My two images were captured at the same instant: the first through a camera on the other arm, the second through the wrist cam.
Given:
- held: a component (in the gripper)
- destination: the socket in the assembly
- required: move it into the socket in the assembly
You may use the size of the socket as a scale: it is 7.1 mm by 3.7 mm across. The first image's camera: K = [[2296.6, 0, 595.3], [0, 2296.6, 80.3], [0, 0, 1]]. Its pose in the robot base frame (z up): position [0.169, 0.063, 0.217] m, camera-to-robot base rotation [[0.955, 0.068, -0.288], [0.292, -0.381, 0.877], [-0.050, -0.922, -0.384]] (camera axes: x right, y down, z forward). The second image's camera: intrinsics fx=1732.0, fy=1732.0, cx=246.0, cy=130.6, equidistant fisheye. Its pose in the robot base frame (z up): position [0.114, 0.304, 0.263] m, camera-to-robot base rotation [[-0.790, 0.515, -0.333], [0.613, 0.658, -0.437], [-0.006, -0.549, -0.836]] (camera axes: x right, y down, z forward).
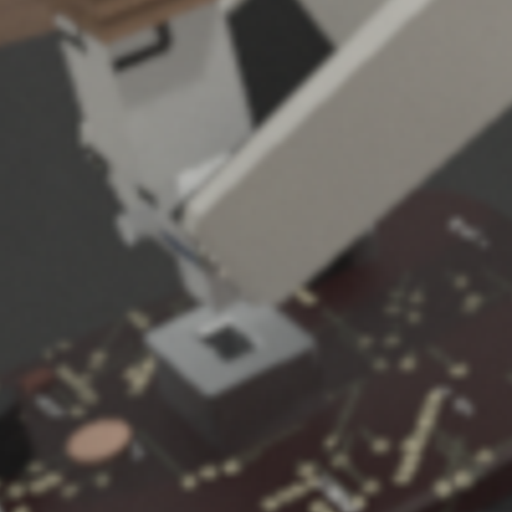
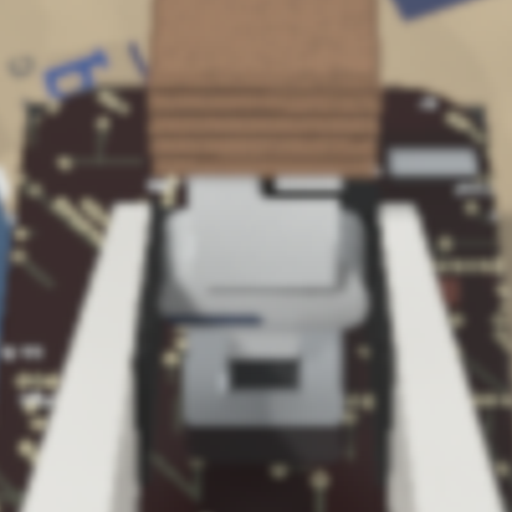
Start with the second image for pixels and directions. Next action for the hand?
It's lined up and straight, so guide it straight in.
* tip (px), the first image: (216, 296)
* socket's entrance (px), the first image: (228, 339)
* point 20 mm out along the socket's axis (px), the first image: (181, 169)
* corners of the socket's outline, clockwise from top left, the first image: (196, 334), (228, 318), (260, 344), (227, 360)
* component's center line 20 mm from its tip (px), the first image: (168, 123)
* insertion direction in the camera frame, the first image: [0.16, 0.88, 0.45]
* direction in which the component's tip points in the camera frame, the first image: [0.16, 0.88, 0.45]
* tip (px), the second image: (263, 343)
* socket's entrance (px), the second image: (263, 372)
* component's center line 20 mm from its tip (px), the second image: (264, 217)
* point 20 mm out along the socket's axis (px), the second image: (263, 252)
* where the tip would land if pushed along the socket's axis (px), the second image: (263, 372)
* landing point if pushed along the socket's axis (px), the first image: (228, 339)
